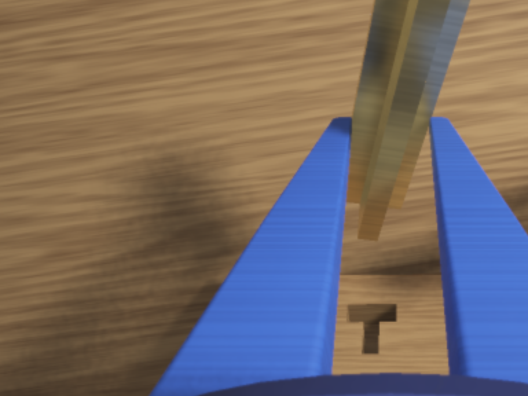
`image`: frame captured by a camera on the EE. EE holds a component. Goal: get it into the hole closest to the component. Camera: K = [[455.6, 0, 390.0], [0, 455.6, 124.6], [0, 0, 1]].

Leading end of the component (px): [368, 212]
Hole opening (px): [371, 327]
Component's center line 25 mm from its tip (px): [383, 155]
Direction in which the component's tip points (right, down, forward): [-0.20, 0.76, 0.61]
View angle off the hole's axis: 27°
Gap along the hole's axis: 79 mm
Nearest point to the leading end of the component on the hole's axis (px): [362, 204]
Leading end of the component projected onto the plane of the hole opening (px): [375, 335]

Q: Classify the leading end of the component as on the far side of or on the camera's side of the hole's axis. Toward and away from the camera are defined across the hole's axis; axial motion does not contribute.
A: Camera's side

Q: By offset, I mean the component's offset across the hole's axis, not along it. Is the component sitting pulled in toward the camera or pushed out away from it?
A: Pulled in toward the camera, 3 mm.

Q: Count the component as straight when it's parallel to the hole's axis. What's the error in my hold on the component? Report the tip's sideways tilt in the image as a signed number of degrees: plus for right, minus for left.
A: -12°

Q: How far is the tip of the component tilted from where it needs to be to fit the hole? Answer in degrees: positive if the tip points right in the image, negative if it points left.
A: -12°

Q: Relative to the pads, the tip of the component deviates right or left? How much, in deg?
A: 12° left
